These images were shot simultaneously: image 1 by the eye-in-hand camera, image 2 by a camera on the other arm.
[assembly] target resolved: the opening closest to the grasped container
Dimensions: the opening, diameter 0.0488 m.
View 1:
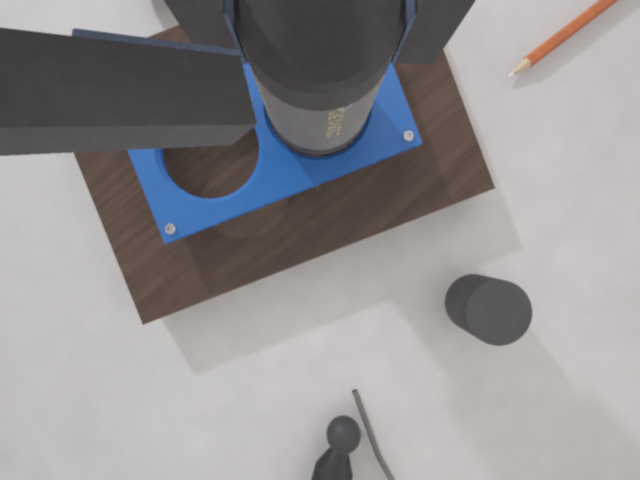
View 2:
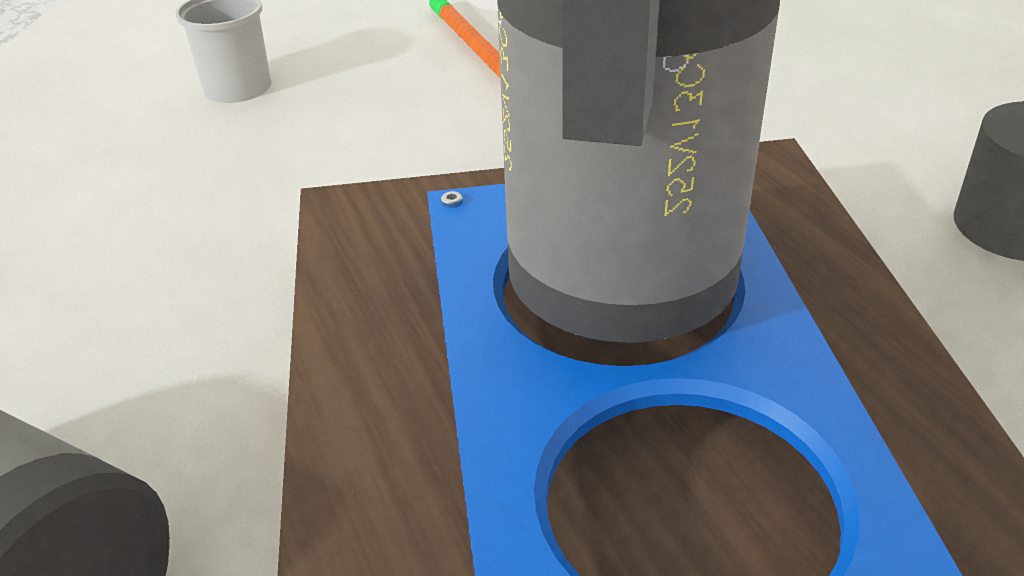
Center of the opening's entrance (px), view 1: (317, 105)
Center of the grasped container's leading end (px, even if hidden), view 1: (318, 105)
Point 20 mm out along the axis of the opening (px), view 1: (317, 87)
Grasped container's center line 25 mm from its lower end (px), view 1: (318, 83)
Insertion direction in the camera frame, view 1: [0.00, -0.03, 1.00]
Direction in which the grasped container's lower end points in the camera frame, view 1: [0.00, -0.03, 1.00]
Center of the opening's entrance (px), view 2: (617, 279)
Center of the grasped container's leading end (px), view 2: (622, 273)
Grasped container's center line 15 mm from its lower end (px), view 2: (625, 214)
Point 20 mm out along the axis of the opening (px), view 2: (621, 200)
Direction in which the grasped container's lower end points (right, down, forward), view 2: [0.03, 0.78, 0.63]
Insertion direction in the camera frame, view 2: [0.03, 0.77, 0.63]
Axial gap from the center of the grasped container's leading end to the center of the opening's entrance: 0.17 cm
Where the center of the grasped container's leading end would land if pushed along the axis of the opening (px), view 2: (621, 279)
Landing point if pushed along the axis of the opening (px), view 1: (318, 107)
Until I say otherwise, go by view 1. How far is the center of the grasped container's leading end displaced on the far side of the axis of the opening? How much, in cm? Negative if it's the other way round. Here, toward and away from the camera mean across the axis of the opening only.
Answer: -0.09
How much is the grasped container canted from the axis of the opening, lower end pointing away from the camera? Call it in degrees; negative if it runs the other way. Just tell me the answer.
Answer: 0
